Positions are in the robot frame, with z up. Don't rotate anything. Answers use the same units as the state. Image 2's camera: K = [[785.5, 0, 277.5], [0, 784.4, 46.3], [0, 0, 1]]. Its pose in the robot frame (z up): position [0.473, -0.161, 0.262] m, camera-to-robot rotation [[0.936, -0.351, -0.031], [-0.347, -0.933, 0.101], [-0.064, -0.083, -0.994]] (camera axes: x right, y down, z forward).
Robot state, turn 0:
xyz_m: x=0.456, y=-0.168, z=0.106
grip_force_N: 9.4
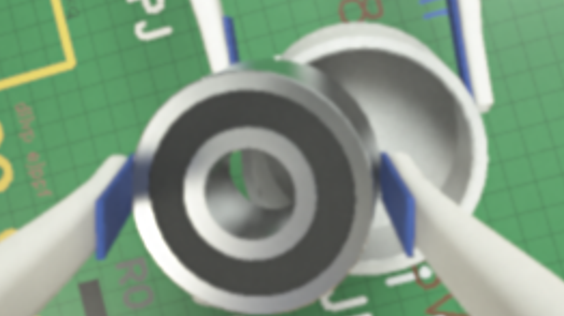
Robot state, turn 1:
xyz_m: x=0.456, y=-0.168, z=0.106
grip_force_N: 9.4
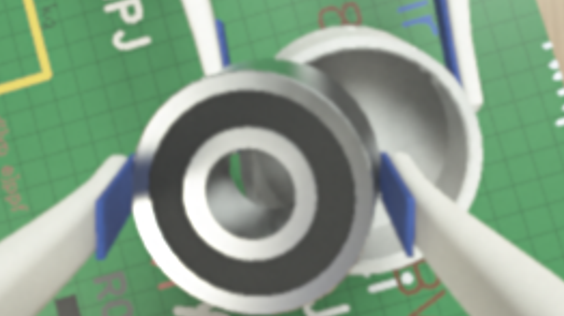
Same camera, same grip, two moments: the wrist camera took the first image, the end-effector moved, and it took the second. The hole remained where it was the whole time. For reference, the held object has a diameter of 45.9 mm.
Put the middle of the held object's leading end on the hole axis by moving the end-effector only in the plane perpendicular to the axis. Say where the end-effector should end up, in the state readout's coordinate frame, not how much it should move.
x=0.474, y=-0.174, z=0.105
